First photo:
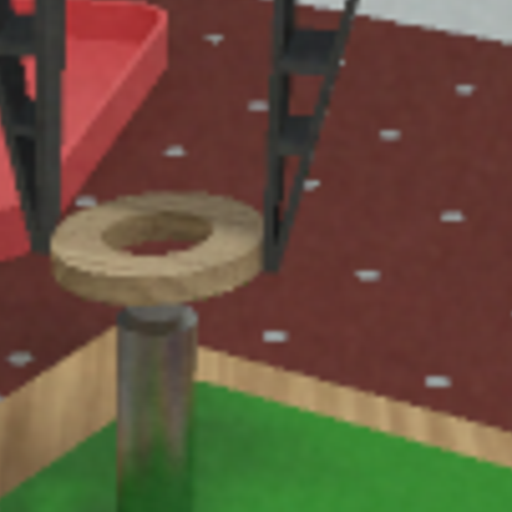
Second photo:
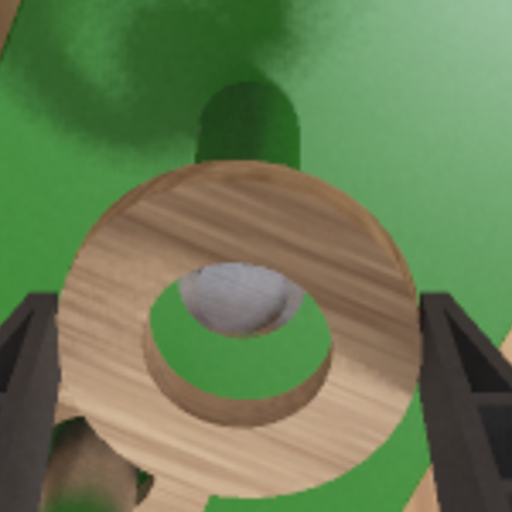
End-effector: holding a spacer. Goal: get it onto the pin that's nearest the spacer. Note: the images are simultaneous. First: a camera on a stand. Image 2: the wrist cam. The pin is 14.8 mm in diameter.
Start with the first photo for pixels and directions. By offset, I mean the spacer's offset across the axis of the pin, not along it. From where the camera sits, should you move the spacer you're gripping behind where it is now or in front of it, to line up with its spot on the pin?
In front
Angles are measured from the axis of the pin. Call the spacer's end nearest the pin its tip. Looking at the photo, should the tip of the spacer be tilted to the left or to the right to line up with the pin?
To the left.
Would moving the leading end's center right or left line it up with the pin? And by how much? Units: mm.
Left, 0.3 mm
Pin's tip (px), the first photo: (157, 308)
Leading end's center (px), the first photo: (159, 261)
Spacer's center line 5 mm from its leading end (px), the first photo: (157, 236)
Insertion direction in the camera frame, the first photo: [0.06, 0.86, 0.51]
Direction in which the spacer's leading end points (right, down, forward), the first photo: [0.12, 0.86, 0.50]
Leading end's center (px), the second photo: (241, 321)
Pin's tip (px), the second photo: (241, 292)
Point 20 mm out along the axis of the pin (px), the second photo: (237, 386)
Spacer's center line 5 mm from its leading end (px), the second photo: (237, 345)
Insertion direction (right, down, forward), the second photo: [0.02, -0.43, 0.90]
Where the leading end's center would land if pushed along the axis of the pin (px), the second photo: (243, 282)
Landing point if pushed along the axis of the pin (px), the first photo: (158, 305)
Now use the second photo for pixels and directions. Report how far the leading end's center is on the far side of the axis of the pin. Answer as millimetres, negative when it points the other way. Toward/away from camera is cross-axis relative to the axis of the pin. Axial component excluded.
-1.3
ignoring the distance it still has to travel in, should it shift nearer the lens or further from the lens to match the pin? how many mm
further from the lens, 1.3 mm
